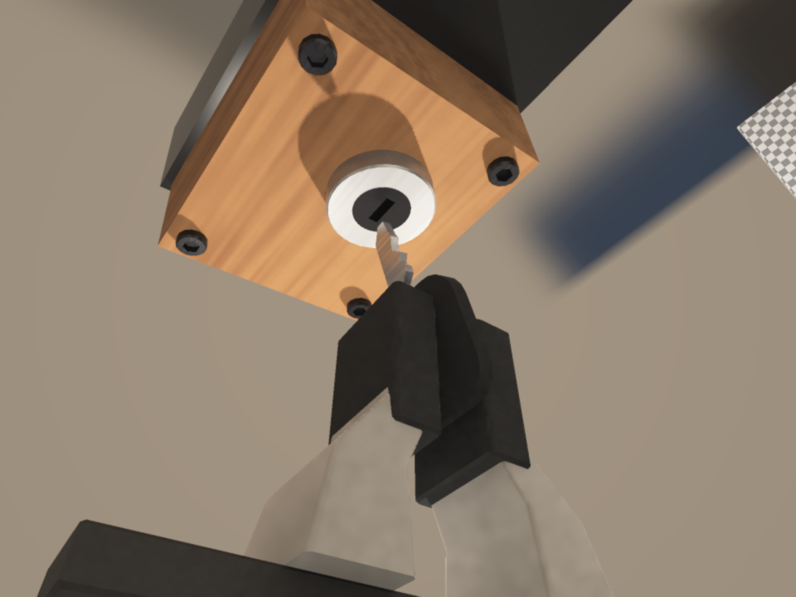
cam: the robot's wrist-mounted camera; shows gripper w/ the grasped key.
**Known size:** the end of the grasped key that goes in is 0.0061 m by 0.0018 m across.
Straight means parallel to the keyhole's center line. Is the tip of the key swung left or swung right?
It's swung left.

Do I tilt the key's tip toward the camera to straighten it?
No.

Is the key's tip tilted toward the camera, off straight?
Yes.

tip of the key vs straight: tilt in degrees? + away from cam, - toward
-8°
